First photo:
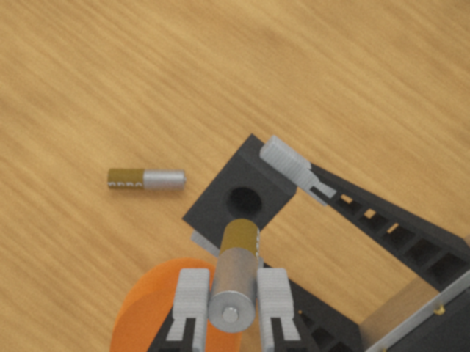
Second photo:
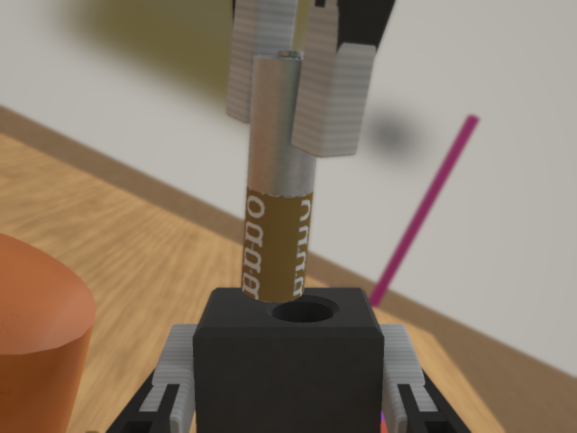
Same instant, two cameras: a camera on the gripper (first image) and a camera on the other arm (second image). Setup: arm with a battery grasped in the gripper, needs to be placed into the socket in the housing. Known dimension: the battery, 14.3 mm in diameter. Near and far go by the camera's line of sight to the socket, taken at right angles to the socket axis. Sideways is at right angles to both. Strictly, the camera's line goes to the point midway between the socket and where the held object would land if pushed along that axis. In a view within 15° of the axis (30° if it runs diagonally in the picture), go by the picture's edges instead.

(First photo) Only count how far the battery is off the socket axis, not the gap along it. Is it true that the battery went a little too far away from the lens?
Yes
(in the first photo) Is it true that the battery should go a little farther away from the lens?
No
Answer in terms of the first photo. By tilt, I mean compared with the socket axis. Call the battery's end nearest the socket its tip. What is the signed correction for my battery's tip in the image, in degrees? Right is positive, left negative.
7°
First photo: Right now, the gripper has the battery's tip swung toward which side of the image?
Left
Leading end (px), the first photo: [242, 234]
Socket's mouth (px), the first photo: [243, 205]
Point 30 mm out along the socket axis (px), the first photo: [225, 238]
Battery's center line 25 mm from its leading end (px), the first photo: [237, 267]
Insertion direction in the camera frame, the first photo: [0.22, -0.31, 0.93]
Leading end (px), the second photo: [272, 288]
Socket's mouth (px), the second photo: [302, 307]
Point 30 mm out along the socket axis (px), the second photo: [303, 184]
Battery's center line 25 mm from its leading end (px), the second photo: [280, 181]
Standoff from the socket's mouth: 0.0072 m
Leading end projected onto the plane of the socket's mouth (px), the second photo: [272, 318]
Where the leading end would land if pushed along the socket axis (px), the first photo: [245, 227]
